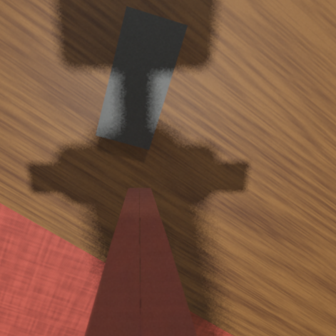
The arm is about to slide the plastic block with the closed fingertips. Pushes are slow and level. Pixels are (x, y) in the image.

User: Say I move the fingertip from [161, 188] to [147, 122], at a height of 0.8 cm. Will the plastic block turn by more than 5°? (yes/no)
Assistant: no
